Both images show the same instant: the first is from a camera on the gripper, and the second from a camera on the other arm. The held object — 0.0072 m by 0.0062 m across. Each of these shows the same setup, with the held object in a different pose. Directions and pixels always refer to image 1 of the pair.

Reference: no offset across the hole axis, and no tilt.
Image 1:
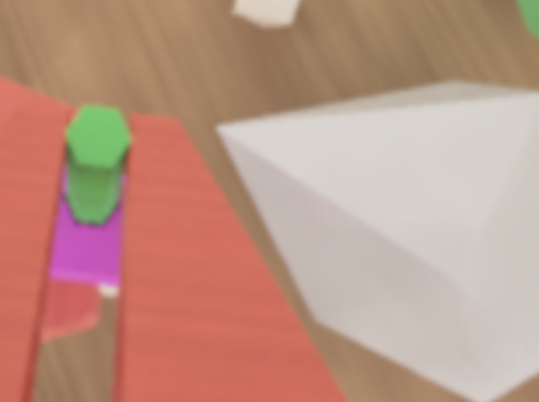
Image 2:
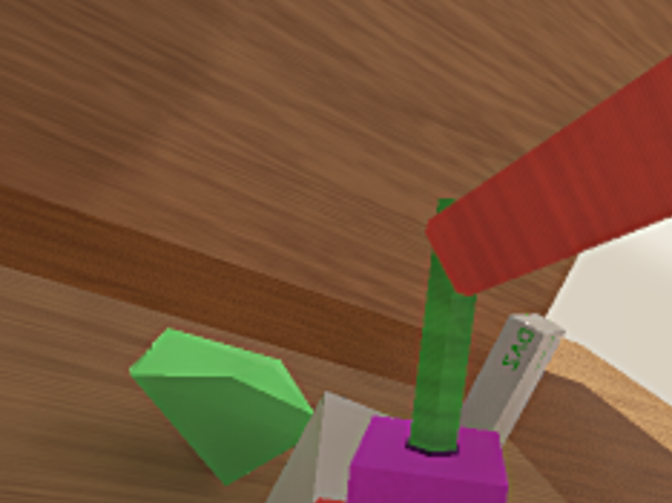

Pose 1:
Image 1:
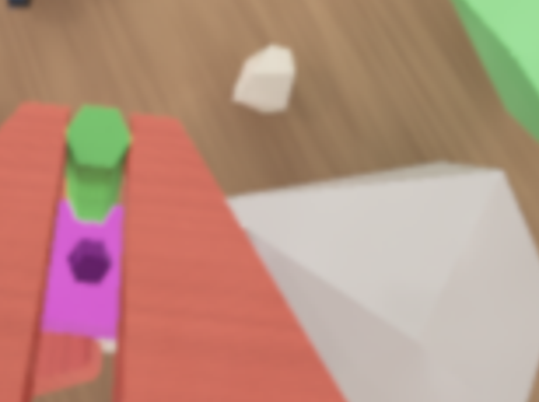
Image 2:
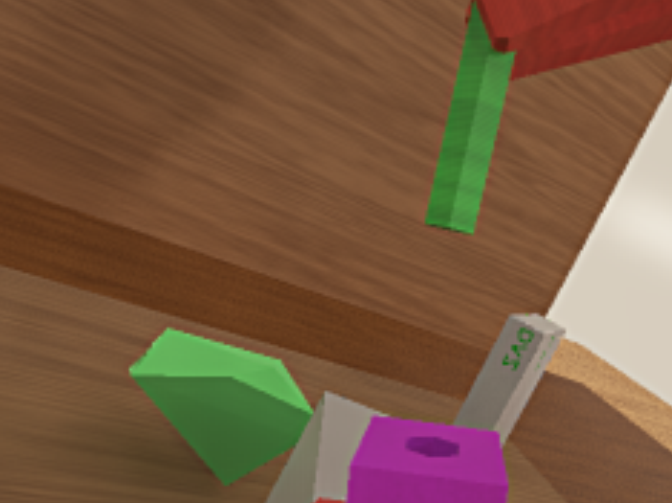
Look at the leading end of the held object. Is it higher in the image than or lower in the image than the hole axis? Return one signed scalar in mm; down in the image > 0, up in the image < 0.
-1.3

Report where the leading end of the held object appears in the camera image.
[92, 198]

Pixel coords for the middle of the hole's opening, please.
[89, 261]

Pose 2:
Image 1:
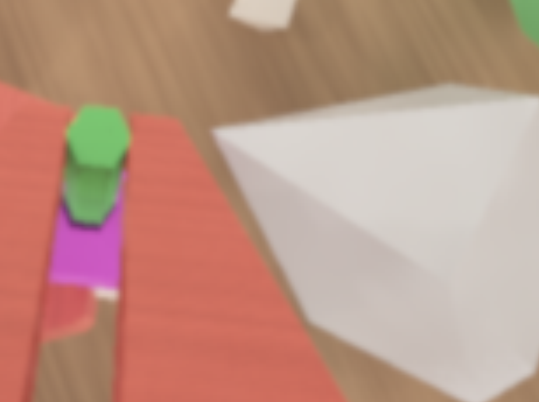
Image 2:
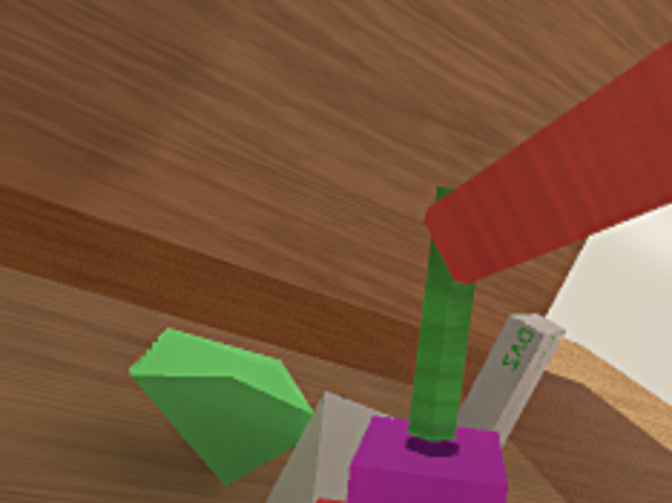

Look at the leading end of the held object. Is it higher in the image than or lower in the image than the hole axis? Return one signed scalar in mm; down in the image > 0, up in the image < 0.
-0.3

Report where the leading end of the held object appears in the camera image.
[89, 198]

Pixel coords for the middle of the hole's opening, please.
[87, 203]

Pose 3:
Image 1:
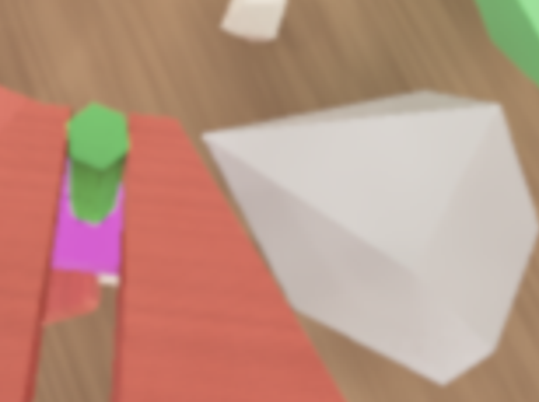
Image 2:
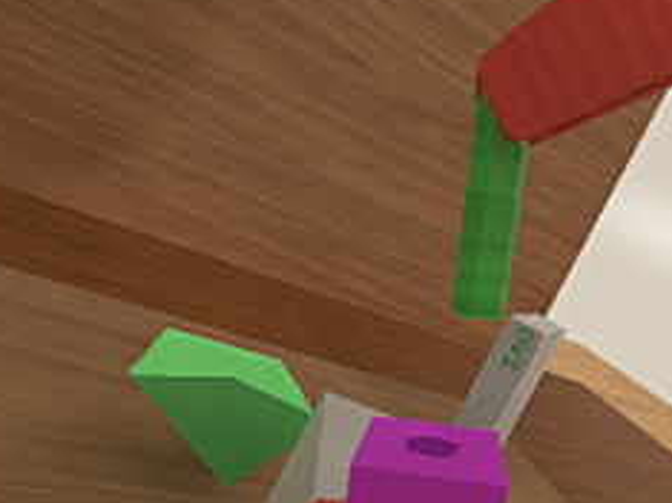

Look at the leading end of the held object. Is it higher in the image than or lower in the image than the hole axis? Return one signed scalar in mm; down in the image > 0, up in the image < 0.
3.6

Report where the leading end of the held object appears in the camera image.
[91, 198]

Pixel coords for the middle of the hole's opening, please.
[92, 199]

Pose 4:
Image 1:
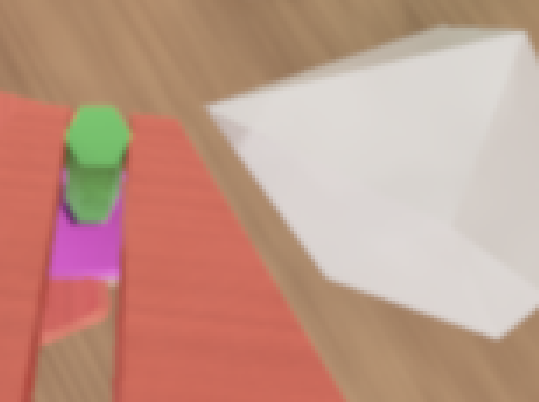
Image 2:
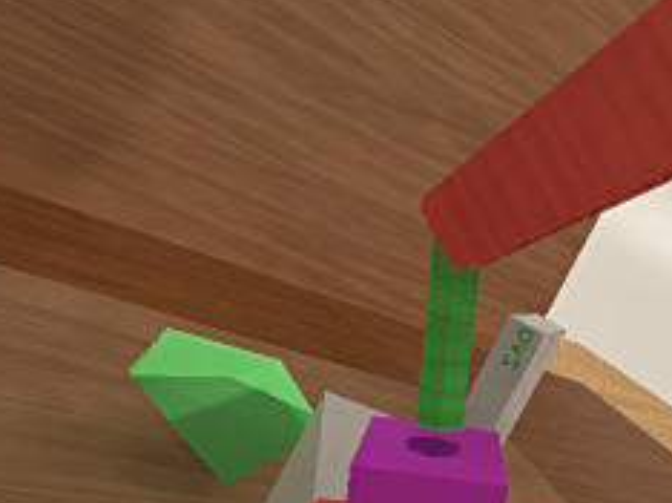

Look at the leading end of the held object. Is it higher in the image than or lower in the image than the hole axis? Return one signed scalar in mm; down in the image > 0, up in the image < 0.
0.6

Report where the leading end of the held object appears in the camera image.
[92, 198]

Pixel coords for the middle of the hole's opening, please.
[85, 198]

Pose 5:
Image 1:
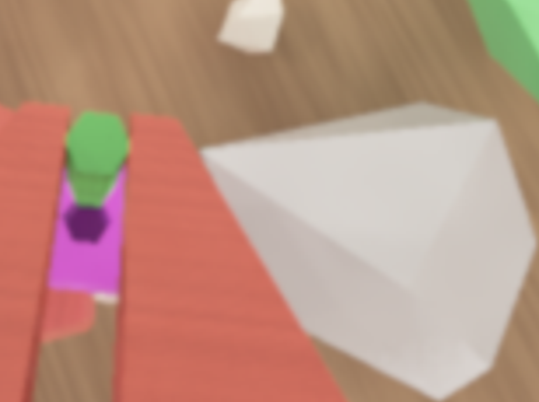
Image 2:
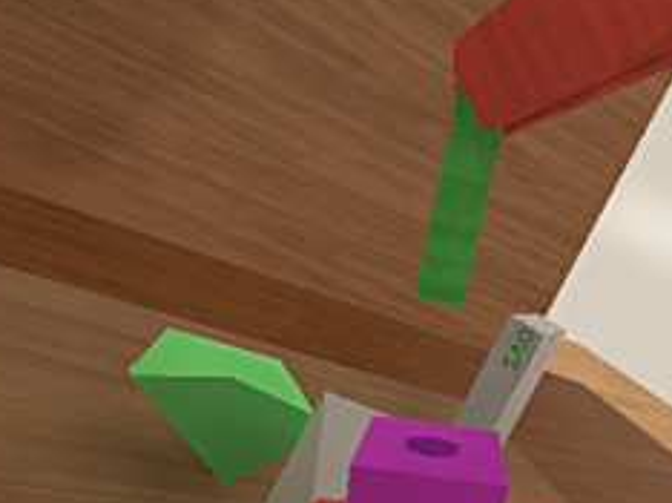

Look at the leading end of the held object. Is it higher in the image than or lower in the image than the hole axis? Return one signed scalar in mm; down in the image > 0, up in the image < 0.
-1.6

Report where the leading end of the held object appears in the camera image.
[90, 181]

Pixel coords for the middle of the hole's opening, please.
[86, 219]
